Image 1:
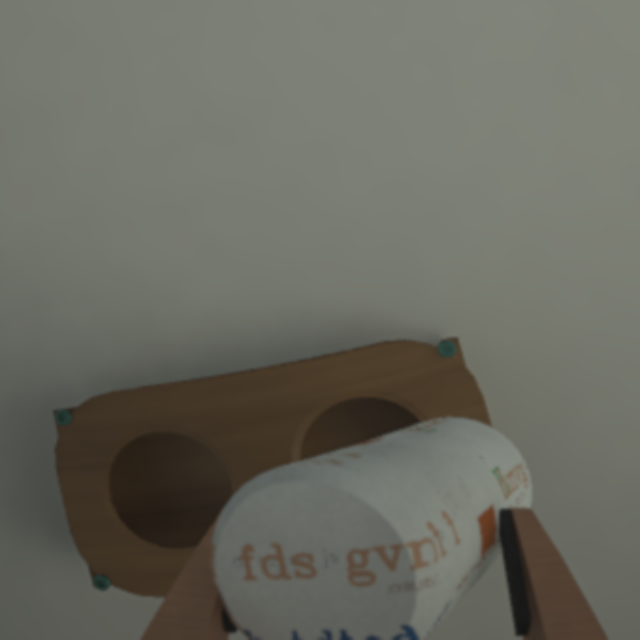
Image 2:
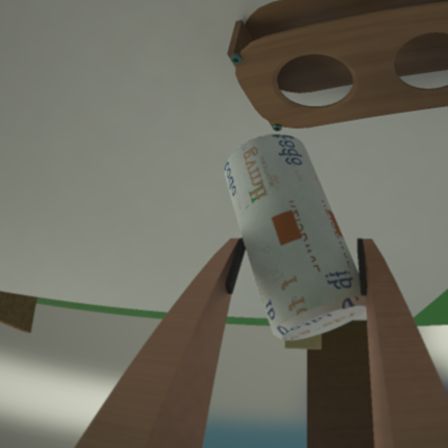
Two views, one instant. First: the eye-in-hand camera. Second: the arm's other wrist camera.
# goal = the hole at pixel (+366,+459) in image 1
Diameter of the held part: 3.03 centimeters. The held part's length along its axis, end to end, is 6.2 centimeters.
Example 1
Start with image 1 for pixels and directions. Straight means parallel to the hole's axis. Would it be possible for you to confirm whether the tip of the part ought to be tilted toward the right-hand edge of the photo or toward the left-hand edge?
It ought to be tilted toward the left-hand edge.
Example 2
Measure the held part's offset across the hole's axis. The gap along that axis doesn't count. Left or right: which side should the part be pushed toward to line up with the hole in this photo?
left
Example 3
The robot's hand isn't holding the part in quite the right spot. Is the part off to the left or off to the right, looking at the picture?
It's off to the right.
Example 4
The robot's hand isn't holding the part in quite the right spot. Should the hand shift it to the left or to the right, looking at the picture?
It should shift it to the left.
